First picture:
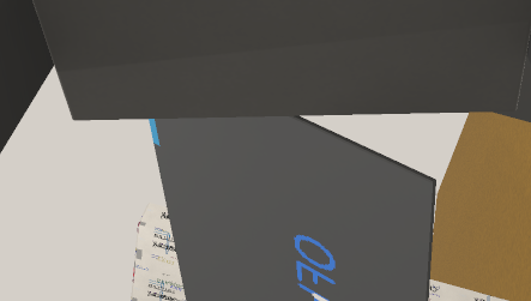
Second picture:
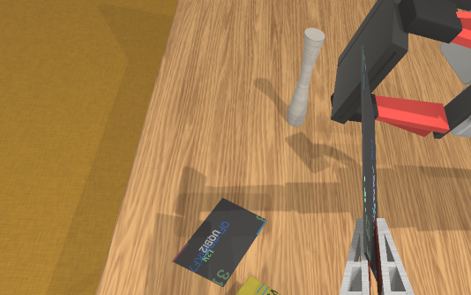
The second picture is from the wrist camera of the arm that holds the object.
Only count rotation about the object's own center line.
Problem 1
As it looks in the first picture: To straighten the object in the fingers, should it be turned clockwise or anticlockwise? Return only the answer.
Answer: Anticlockwise
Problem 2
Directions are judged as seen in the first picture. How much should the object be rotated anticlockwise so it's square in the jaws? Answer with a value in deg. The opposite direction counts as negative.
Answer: 9
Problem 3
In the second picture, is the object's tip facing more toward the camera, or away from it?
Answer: Away
